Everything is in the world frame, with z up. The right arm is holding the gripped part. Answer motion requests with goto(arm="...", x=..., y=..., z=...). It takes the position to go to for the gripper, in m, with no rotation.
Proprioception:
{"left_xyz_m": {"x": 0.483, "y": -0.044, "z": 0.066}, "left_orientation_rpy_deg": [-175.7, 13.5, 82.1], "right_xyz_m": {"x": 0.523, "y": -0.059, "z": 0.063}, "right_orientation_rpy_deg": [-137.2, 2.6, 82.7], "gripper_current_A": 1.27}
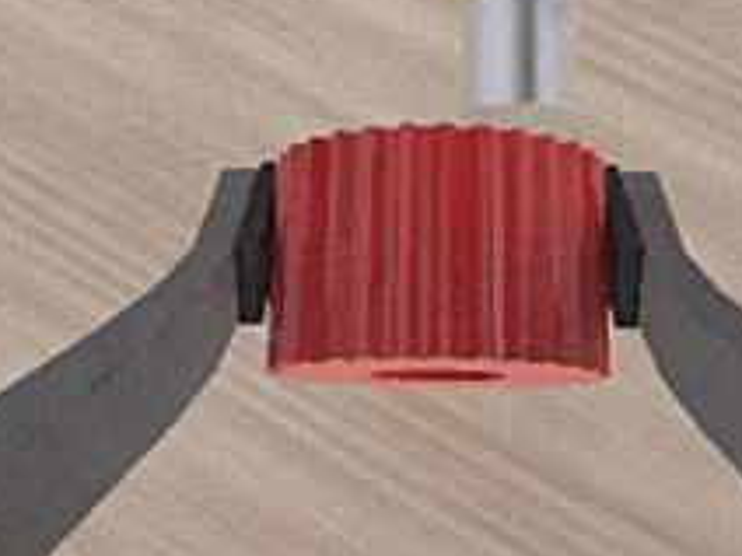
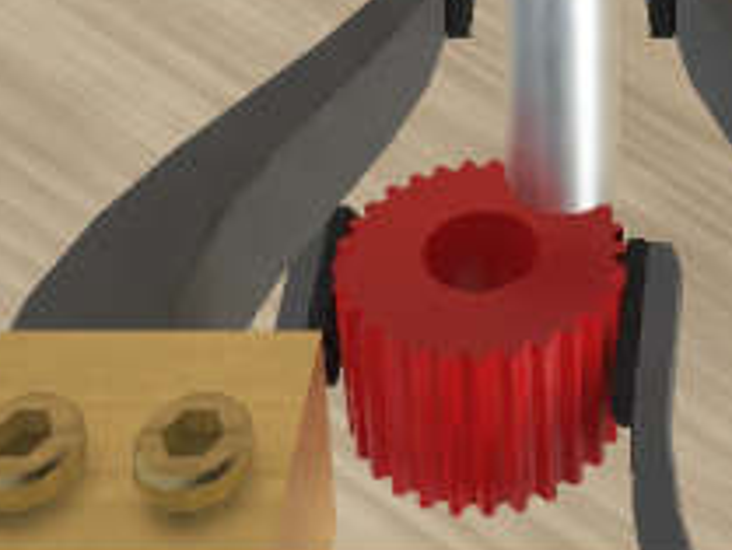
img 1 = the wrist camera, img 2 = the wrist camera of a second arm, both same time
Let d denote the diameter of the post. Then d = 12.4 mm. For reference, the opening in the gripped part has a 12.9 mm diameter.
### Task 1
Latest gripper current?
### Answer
1.27 A
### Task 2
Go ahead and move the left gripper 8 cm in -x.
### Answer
goto(arm="left", x=0.403, y=-0.044, z=0.066)
